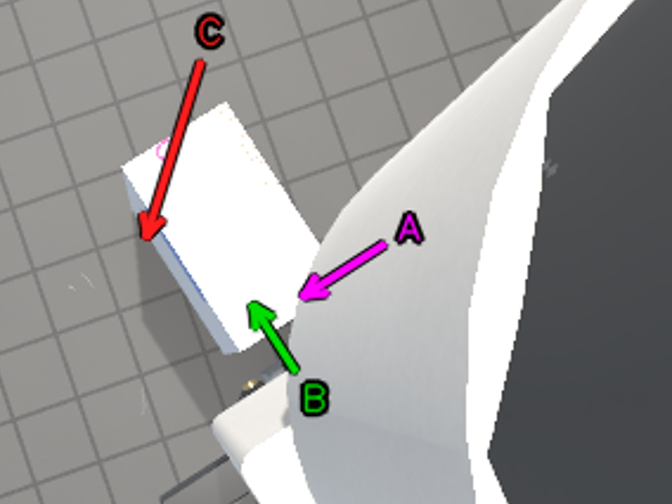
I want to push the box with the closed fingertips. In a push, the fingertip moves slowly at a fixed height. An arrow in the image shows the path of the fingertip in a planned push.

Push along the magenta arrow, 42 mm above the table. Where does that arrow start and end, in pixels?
From [383, 245] to [304, 295]

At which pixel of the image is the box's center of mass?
[224, 243]

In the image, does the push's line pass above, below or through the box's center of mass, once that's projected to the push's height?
Below it

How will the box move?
It slides, and turns clockwise by about 25° (seen from above).
